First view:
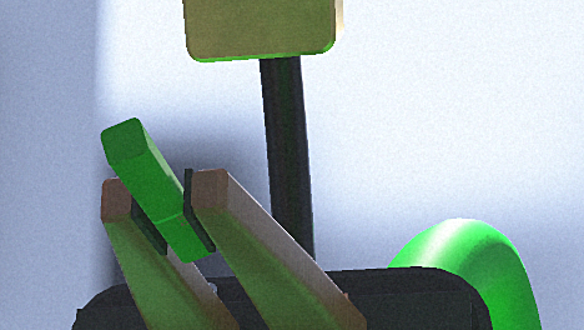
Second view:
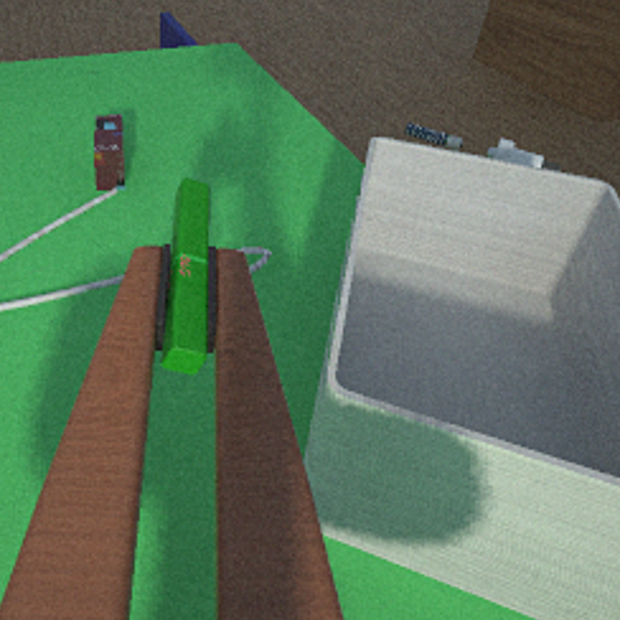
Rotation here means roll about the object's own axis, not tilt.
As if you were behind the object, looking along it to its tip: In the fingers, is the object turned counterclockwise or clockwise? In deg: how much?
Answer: 19 degrees clockwise

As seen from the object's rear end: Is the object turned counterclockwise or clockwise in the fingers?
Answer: clockwise
